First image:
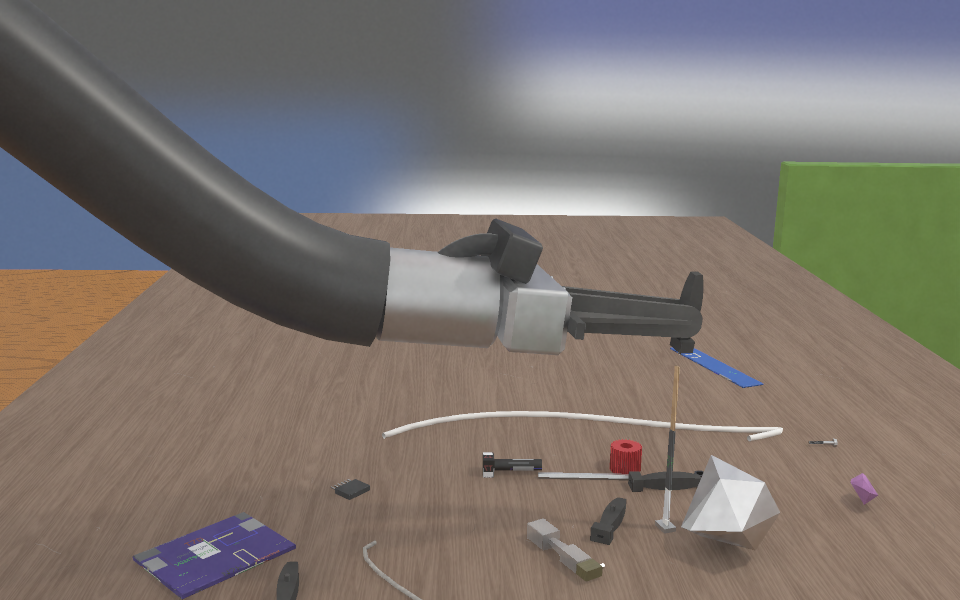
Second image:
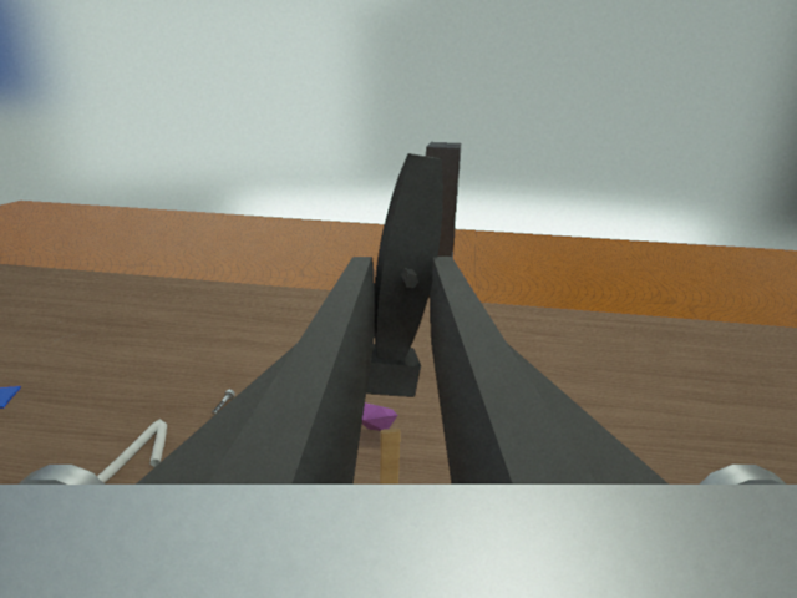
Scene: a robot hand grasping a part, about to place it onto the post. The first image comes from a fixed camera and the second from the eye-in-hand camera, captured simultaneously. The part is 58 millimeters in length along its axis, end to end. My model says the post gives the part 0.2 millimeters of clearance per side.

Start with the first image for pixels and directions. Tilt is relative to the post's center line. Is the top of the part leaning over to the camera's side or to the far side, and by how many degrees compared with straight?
To the camera's side, 5.8 degrees.
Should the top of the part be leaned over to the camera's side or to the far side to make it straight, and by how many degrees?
To the far side, 5.8 degrees.
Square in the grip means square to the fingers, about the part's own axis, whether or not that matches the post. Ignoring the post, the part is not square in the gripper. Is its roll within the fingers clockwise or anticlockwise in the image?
Anticlockwise
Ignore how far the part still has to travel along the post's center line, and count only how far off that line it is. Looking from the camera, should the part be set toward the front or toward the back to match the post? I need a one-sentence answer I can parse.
It should be set toward the front.
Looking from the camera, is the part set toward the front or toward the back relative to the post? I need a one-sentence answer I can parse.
It is set toward the back.
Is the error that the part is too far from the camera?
Yes
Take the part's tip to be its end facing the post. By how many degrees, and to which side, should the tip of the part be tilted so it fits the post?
6.6° to the right
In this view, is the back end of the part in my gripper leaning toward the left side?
No
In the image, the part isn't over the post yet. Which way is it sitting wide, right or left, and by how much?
Right, 2 mm
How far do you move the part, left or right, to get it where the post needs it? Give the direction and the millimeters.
2 mm left
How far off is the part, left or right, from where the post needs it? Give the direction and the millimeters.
2 mm right
